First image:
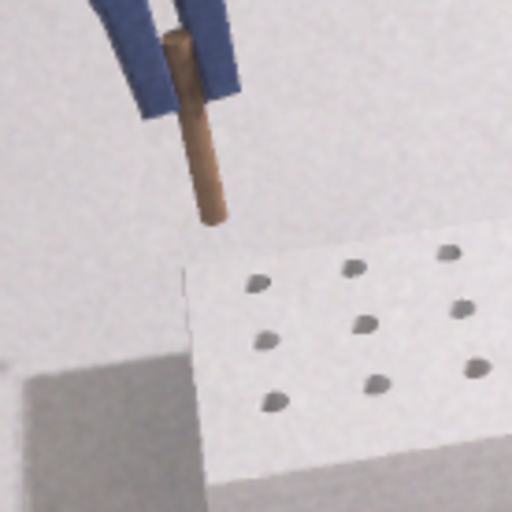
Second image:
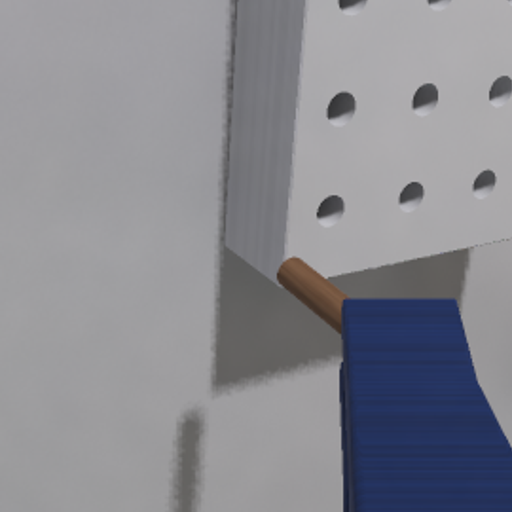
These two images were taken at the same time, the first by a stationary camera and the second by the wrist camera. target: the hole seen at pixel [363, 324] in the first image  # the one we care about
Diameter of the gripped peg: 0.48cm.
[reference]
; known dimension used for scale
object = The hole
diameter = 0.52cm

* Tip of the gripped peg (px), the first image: (214, 217)
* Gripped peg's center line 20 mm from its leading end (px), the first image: (193, 120)
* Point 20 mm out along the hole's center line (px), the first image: (351, 224)
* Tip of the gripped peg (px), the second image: (290, 271)
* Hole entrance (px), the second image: (425, 99)
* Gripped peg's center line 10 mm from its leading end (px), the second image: (329, 303)
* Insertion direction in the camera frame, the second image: [-0.55, -0.45, 0.71]
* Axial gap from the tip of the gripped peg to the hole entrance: 6.7 mm
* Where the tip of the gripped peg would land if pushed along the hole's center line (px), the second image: (266, 254)
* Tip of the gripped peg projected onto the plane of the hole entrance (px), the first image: (219, 249)
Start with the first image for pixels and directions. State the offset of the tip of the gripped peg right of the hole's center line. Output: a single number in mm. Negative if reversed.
-21.9
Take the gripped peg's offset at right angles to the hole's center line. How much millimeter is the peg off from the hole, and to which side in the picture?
21.9 mm to the left
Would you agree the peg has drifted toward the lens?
No
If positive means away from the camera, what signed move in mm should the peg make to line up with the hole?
-27.0 mm
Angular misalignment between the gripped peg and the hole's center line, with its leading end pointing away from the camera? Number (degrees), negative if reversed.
+1
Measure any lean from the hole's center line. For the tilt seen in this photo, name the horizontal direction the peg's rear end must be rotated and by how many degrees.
Right, 3°
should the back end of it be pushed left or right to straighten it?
right
